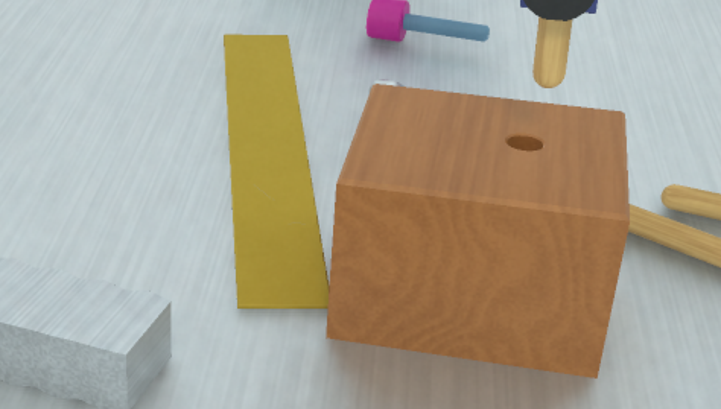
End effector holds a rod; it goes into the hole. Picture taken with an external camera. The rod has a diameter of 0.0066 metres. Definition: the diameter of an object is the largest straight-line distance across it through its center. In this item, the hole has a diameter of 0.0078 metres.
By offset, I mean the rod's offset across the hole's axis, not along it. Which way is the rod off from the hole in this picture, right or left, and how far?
Right, 2.7 mm
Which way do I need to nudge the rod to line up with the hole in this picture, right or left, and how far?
Left, 2.7 mm
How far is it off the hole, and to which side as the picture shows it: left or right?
2.7 mm to the right
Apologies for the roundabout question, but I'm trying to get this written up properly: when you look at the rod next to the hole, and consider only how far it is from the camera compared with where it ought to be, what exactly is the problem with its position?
It's too close to the camera
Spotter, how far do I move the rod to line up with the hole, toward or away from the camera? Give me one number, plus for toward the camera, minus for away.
-5.3 mm
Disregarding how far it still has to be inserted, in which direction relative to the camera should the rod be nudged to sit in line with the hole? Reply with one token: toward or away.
away
